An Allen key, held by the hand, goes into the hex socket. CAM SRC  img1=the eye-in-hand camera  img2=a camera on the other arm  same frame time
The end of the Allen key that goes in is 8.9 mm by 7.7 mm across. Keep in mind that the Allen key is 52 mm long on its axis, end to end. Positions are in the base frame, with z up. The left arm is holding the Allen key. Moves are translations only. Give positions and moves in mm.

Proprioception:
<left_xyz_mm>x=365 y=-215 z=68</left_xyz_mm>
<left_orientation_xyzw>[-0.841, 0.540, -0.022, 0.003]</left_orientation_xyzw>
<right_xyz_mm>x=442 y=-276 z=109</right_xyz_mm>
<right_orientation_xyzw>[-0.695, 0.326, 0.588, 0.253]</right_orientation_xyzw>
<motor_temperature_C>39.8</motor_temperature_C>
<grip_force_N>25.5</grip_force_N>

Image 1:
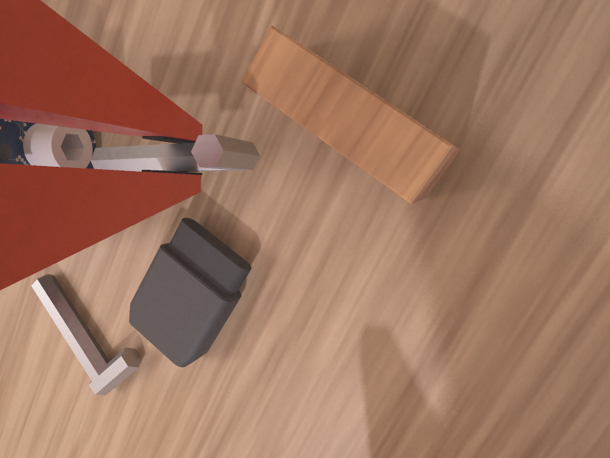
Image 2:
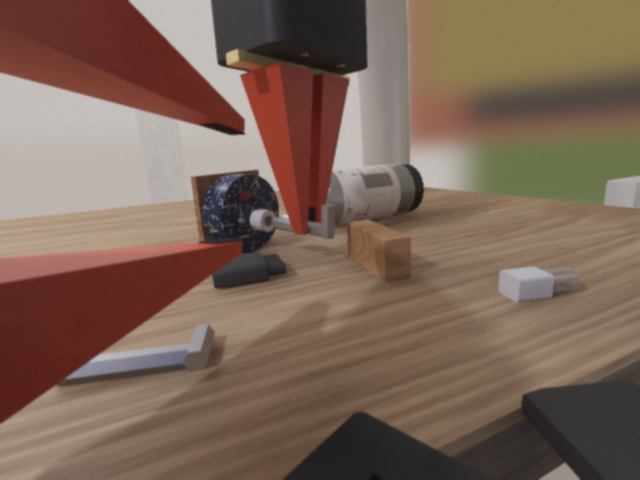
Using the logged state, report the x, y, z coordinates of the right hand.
x=442 y=-276 z=109
